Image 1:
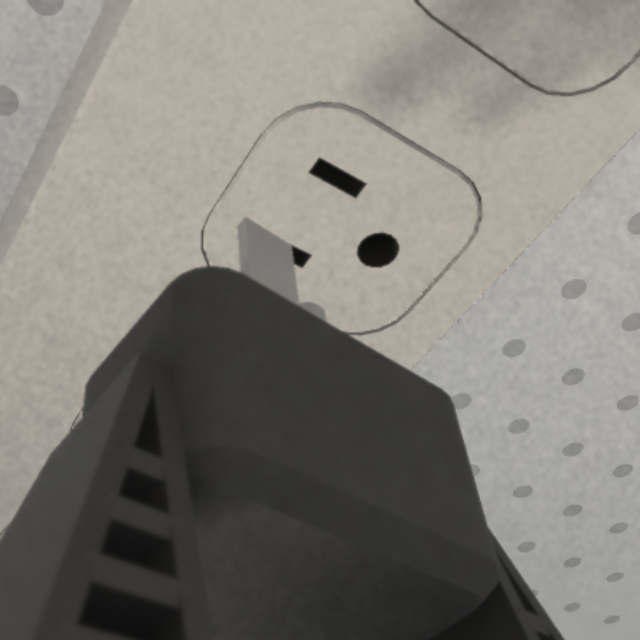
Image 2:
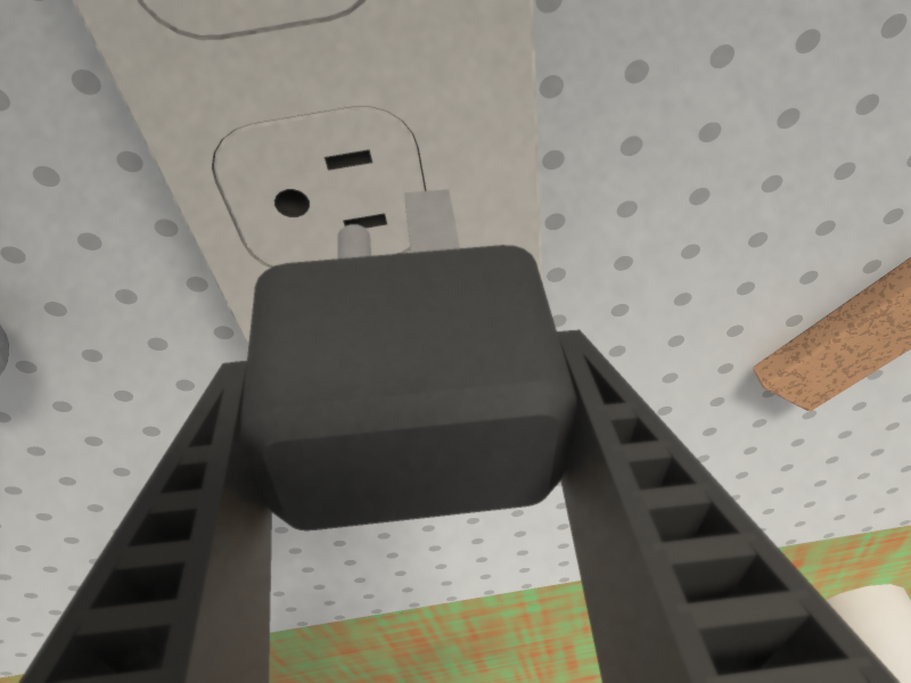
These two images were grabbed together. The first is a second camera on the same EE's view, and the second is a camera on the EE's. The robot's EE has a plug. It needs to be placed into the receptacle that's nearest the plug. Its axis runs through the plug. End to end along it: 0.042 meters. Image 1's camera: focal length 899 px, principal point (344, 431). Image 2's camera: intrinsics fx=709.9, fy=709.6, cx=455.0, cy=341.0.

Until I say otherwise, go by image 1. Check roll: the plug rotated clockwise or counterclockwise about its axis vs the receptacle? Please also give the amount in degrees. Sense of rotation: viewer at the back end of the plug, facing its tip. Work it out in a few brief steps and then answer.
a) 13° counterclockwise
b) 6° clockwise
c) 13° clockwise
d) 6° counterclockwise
Across its tip, its midline runs from (208, 258) to (320, 323)
Matched to the receptacle, that would run from (203, 264) to (324, 318)
So it's rolled about 6° clockwise
So: b

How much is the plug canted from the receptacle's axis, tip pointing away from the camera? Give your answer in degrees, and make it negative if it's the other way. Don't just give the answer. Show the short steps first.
If it were straight, the plug would be seen about 39° from end-on
It's seen about 39° from end-on
Its back end leans 39 - 39 = 0°
So: 0

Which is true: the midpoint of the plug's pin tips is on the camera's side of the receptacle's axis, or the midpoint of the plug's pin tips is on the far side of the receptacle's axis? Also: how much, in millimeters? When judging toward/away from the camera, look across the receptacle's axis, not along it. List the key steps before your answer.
Image 1: tip at (266, 292), receptacle at (342, 232)
Image 2: tip at (393, 232), receptacle at (326, 197)
Let g be the gap along the axis, d the offset away from image 1's camera, and s the offset to the right in image 1
s ≈ -10.4 mm
In image 1 it looks 5.0 mm out along the axis: 0.58 g + 0.81 d + 0.06 s = 5.0
In image 2 it looks 4.6 mm out along the axis: 0.59 g - 0.47 d + 0.66 s = 4.6
Solving: g = 15.9 mm, d = -4.4 mm
So: camera's side, 4.4 mm

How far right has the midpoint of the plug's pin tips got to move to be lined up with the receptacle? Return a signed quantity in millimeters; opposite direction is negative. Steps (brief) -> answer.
Tip at (266, 292), receptacle at (342, 232)
Gap along the axis ≈ 15.9 mm
Pushed straight in, it lands at (259, 214)
Its miss has a component of 79.9 px left
Scale that way ≈ 7.68 px/mm
Offset = 79.9 / 7.68 = 10.4 mm
So: +10.4

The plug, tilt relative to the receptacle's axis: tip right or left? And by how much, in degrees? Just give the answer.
0°

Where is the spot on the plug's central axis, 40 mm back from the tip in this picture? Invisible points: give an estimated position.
(294, 582)

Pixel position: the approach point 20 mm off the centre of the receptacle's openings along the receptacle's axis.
(362, 331)

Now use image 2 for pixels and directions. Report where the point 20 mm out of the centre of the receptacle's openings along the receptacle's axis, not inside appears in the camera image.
(326, 278)

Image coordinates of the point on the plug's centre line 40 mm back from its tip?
(415, 461)

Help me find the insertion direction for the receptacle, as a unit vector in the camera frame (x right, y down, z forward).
[-0.12, -0.73, 0.67]

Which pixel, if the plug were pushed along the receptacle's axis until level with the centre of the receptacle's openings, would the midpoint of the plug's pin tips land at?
(387, 170)

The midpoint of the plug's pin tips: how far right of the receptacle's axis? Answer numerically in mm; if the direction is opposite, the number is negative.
+10.1
